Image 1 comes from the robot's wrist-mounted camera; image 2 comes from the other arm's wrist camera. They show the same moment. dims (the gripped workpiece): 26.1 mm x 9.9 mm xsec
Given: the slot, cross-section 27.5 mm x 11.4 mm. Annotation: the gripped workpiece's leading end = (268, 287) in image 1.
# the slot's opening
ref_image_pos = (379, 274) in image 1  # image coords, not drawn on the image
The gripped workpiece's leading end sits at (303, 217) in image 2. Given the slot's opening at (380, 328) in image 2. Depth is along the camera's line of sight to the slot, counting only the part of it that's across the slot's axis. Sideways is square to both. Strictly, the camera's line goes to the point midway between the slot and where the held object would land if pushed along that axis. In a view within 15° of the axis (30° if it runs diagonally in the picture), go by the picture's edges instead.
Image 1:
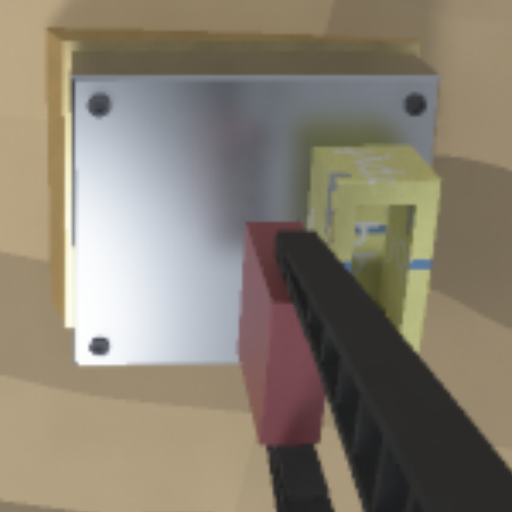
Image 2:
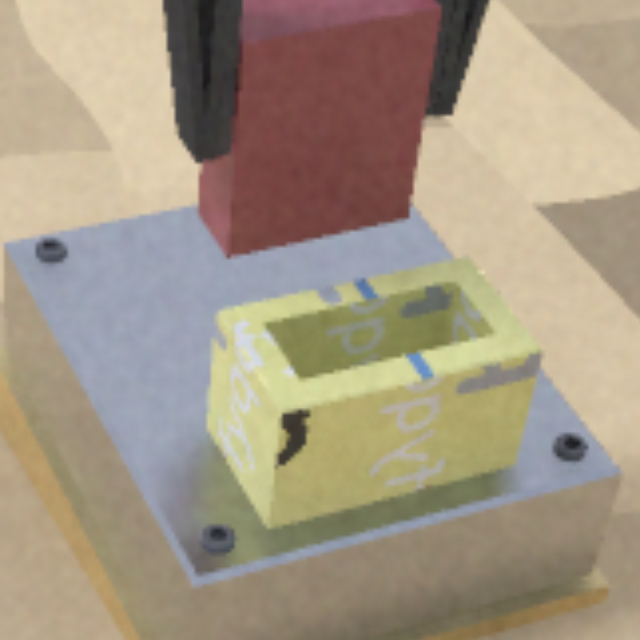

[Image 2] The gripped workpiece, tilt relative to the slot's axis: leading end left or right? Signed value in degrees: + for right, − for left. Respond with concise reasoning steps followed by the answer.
Leading end at (303, 217)
30 mm back along its center line: (325, 9)
If it were straight, that would be at (328, 9)
The difference has a component of 2.2 px left
At about 8.37 px/mm, that's 2.2 / 8.37 = 0.3 mm
Its rear end leans asin(0.3 / 30) = 1° that way, so its leading end points right
Final answer: +1
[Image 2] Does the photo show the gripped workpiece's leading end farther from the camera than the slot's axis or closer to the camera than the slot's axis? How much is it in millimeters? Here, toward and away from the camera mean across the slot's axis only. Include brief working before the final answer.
Image 2: leading end at (303, 217), slot at (380, 328)
Image 1: leading end at (268, 287), slot at (379, 274)
Let g be the gap along the axis, d the offset away from image 2's camera, and s the offset to the right in image 2
s ≈ -11.8 mm
In image 2 it looks 12.7 mm out along the axis: 0.78 g + 0.63 d + 0.02 s = 12.7
In image 1 it looks -8.2 mm out along the axis: 0.49 g - 0.78 d - 0.39 s = -8.2
Solving: g = 2.2 mm, d = 17.8 mm
Final answer: Farther, 17.8 mm
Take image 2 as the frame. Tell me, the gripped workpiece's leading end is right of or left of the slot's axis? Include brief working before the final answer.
Leading end at (303, 217), slot at (380, 328)
Gap along the axis ≈ 2.3 mm
Pushed straight in, it lands at (301, 231)
Its miss has a component of 91.2 px left
Scale that way ≈ 7.74 px/mm
Offset = 91.2 / 7.74 = 11.8 mm
Final answer: Left
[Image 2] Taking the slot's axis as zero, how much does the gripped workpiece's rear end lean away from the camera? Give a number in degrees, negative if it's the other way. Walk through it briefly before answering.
If it were straight, the gripped workpiece would be seen about 54° from end-on
It's seen about 54° from end-on
Its rear end leans 54 - 54 = 0°
Final answer: 0
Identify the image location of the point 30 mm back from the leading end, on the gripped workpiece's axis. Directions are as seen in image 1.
(296, 373)
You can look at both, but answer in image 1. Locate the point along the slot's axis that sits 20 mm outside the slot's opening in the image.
(408, 324)
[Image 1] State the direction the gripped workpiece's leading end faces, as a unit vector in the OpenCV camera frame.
[0.06, -0.32, 0.95]
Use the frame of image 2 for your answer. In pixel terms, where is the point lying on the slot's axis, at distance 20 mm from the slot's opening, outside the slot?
(402, 196)
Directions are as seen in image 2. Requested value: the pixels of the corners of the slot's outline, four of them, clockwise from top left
(262, 323), (455, 280), (496, 334), (300, 380)
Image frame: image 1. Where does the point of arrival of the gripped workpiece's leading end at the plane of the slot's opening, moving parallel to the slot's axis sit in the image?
(266, 282)
